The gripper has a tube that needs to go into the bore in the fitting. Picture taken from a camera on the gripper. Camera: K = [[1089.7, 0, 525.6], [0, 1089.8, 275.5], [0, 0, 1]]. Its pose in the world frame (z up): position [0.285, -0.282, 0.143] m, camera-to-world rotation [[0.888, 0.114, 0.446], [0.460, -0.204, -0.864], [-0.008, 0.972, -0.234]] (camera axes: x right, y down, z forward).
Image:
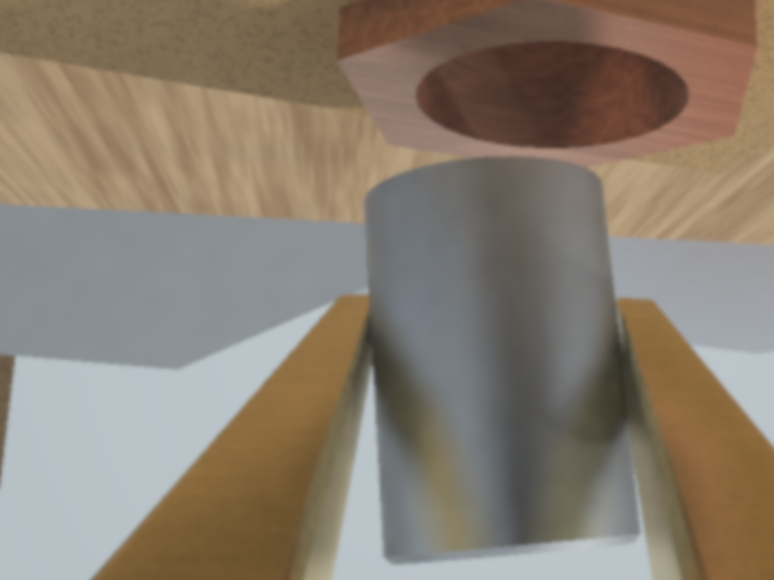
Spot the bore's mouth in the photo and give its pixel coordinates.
(551, 101)

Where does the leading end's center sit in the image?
(483, 197)

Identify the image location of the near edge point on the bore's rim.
(557, 41)

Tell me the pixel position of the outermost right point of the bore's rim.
(687, 103)

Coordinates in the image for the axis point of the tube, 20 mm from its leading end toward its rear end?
(496, 348)

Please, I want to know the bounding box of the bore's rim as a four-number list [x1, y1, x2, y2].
[415, 41, 688, 148]

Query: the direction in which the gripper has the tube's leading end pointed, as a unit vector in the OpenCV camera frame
[-0.09, -0.97, 0.23]

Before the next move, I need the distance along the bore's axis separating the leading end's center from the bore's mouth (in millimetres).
11.8 mm

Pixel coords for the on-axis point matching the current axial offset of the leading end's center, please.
(551, 188)

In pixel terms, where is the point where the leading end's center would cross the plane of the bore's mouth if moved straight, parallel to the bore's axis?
(485, 112)

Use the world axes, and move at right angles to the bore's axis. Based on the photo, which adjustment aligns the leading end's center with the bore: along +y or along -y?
+y

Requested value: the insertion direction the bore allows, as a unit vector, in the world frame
[0.00, 0.00, -1.00]

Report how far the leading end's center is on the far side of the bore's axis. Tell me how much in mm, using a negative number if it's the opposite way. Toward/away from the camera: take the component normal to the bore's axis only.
4.1

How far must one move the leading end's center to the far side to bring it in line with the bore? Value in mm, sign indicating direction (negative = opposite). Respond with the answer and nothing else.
-4.1

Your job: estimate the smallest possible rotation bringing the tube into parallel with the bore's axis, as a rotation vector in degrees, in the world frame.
[3, -5, 0]

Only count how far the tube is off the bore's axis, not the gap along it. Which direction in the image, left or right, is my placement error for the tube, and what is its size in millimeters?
Left, 8.7 mm

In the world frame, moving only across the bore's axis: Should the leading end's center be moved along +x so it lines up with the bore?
Yes

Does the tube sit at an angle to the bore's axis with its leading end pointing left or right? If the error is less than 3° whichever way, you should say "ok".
Left
